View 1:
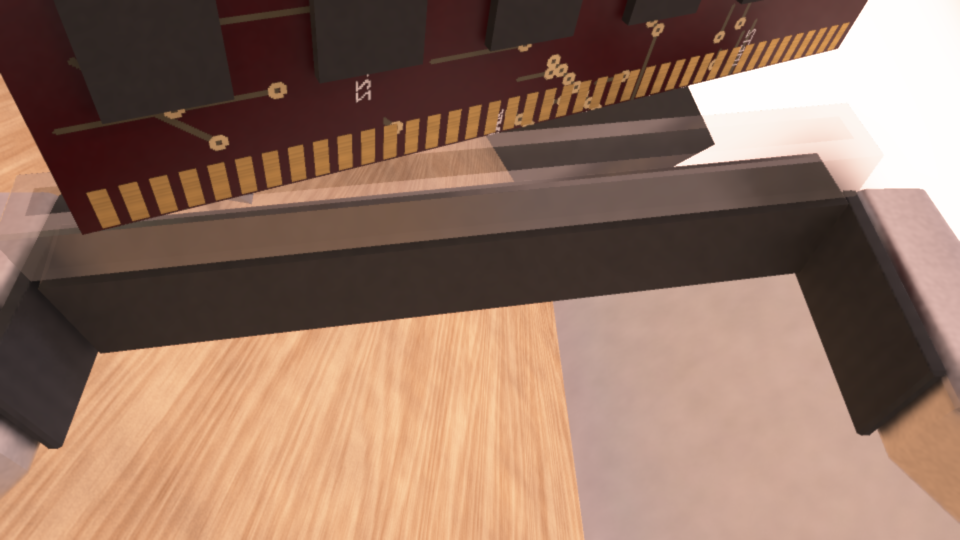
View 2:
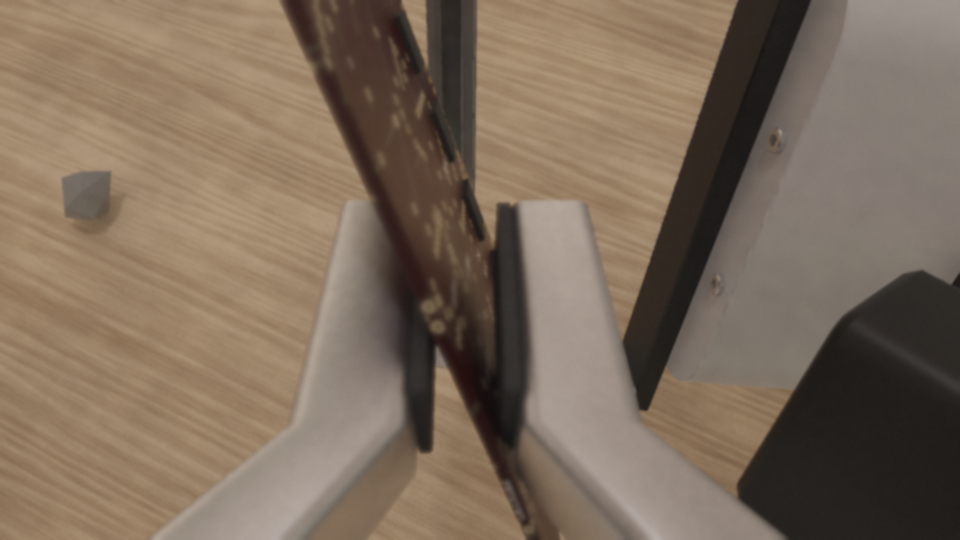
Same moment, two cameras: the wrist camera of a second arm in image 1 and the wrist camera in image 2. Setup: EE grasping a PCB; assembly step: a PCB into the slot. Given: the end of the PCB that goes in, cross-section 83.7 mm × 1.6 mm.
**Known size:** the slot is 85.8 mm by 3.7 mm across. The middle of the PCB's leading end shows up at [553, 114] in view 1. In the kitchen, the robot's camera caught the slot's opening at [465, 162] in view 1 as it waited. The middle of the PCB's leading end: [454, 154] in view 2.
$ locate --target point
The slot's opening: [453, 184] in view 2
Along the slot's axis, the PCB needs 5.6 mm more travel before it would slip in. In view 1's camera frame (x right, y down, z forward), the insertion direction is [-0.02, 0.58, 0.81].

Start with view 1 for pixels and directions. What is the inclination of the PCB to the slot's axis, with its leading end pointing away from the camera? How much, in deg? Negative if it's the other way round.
-4
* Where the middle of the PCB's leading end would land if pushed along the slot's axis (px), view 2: [453, 141]
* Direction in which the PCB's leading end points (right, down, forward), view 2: [-0.03, -0.45, 0.89]
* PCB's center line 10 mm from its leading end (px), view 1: [578, 21]
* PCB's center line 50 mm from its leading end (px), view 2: [449, 285]
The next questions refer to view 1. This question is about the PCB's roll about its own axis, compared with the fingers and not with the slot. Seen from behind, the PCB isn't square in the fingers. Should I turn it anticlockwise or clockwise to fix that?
clockwise
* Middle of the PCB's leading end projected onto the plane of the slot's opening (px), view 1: [548, 155]
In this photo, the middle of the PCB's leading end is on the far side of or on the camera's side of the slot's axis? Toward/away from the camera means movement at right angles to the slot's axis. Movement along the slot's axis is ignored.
Far side
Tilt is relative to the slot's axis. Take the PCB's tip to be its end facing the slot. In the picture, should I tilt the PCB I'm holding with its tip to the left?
No
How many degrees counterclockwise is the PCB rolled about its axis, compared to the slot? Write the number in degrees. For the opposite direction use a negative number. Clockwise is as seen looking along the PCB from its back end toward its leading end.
20
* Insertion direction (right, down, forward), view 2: [-0.07, -0.56, 0.83]
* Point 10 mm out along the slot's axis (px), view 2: [455, 208]
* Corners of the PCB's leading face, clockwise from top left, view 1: [108, 215], [817, 46], [826, 53], [112, 229]
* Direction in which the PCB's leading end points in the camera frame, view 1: [-0.14, 0.63, 0.77]
